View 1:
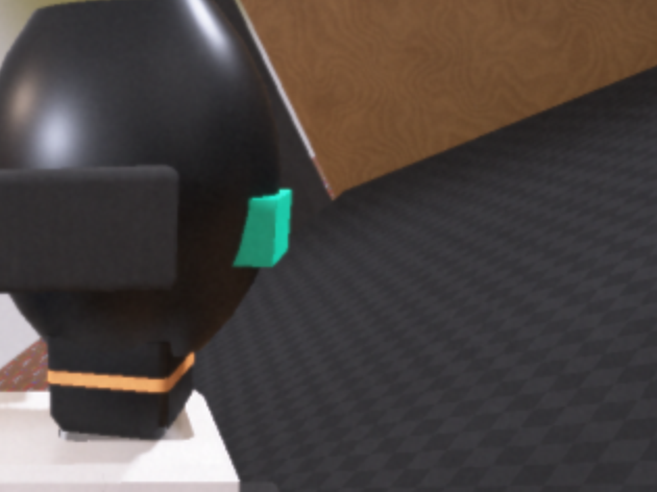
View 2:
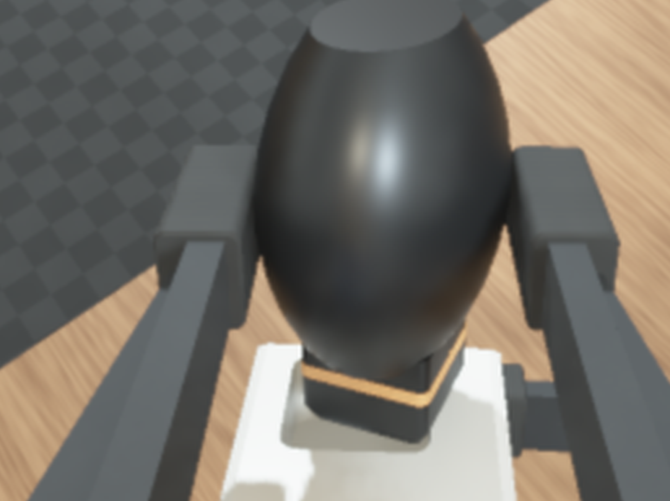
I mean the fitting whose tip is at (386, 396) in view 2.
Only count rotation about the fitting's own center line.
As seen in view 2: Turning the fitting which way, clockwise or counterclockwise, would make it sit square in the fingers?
Counterclockwise
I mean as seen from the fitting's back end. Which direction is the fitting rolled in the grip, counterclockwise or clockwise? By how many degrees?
Clockwise, 21.4°
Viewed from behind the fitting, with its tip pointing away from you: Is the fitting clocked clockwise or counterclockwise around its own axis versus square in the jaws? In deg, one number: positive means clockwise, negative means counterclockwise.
21.4
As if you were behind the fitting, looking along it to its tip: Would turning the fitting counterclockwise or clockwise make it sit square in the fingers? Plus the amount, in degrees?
Counterclockwise, 21.4°
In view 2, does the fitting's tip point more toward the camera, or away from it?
Away
